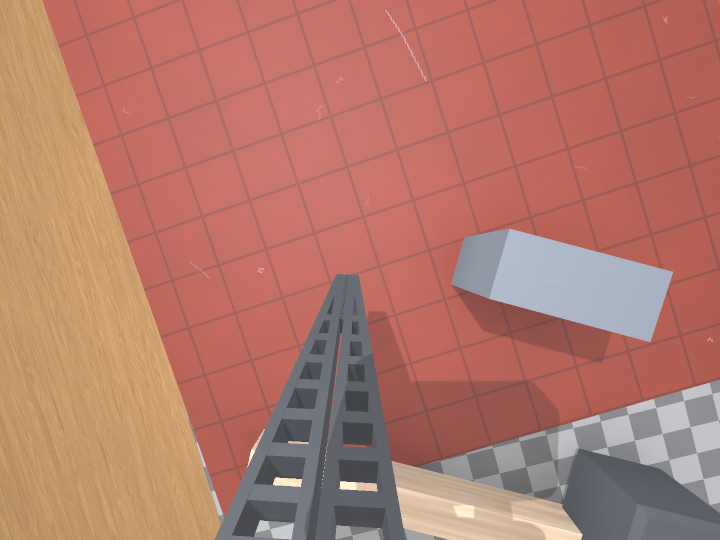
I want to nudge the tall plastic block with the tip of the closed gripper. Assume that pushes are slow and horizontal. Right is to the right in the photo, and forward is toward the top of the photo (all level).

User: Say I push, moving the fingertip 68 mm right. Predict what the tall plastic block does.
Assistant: It slides along with almost no turn.

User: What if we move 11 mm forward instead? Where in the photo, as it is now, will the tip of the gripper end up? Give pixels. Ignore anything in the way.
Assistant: (347, 256)

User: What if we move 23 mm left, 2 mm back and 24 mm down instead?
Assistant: (305, 281)

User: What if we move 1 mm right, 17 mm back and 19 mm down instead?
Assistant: (351, 312)

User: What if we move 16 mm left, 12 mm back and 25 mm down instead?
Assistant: (320, 301)

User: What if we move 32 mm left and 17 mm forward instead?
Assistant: (273, 242)

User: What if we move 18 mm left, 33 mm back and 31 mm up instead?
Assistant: (286, 386)

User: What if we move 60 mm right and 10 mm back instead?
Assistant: (490, 305)

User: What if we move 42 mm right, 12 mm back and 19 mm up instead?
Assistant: (457, 319)
